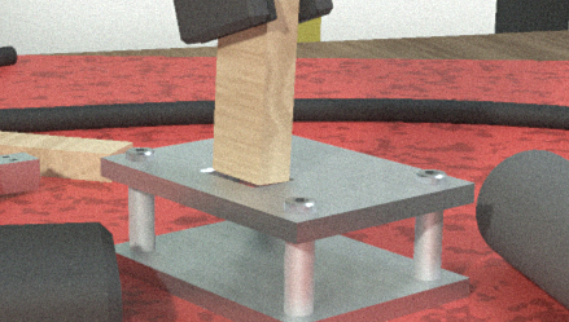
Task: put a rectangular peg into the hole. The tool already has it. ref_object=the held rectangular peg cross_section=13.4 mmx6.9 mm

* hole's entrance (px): (247, 175)
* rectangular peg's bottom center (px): (250, 175)
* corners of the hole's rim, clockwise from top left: (202, 170), (239, 163), (292, 179), (254, 187)
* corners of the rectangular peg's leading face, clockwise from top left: (212, 169), (242, 165), (289, 180), (259, 185)
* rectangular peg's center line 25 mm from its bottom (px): (256, 35)
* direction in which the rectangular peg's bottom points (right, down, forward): [-0.05, 0.95, 0.30]
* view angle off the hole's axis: 76 deg
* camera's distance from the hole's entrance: 25.9 cm
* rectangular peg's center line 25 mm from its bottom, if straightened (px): (251, 35)
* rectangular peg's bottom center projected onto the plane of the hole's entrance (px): (250, 177)
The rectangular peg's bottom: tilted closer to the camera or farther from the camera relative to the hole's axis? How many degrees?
closer, 1 deg
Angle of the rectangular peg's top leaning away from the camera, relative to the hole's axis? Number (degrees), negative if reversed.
1
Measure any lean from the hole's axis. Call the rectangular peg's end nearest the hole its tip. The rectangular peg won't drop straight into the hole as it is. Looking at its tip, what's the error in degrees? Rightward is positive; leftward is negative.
-2°
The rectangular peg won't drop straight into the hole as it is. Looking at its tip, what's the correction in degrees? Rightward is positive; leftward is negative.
+2°
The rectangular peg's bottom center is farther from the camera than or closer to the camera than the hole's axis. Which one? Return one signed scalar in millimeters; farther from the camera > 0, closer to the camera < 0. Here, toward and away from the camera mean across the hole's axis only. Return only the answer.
-1.6
